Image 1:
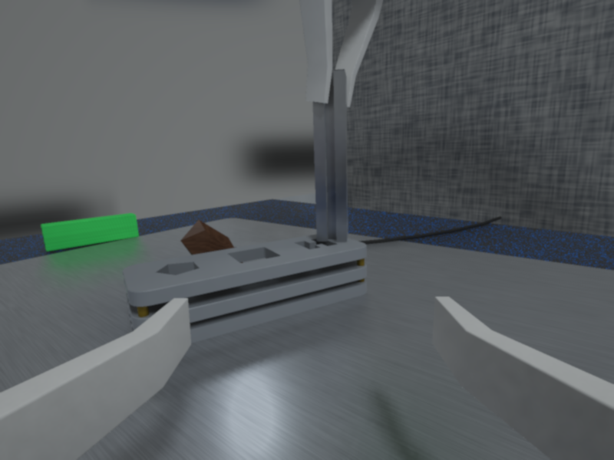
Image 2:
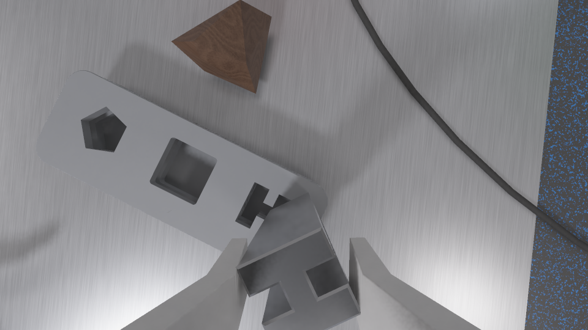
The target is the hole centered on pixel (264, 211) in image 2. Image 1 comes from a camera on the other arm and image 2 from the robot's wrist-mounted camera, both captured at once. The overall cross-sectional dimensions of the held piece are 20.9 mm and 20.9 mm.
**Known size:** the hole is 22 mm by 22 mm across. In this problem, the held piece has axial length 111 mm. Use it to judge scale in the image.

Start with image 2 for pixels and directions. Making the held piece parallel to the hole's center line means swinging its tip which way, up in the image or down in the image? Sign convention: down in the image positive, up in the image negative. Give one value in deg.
0
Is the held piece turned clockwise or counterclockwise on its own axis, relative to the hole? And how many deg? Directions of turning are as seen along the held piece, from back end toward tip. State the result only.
38 deg clockwise
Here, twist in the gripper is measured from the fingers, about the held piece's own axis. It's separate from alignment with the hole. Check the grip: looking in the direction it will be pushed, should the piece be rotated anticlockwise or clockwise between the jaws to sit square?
It should be rotated clockwise between the jaws.
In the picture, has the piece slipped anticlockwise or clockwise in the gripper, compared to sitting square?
anticlockwise
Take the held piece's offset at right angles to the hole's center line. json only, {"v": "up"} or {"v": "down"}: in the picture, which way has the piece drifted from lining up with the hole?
{"v": "down"}
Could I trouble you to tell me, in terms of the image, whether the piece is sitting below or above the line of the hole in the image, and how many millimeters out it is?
Below, 4.2 mm
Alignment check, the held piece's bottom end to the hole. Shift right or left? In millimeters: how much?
16.9 mm left
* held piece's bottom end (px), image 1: (332, 238)
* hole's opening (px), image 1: (315, 243)
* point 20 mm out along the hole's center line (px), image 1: (314, 214)
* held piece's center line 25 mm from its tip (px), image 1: (332, 204)
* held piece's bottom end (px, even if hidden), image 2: (298, 220)
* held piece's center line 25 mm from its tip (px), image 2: (298, 228)
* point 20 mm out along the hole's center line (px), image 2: (260, 216)
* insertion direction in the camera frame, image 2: [0.01, 0.00, 1.00]
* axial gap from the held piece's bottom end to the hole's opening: 0.2 mm
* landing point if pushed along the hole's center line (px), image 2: (298, 220)
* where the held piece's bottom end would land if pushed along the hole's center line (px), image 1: (332, 238)
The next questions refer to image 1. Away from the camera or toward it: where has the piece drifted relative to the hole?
Away from it
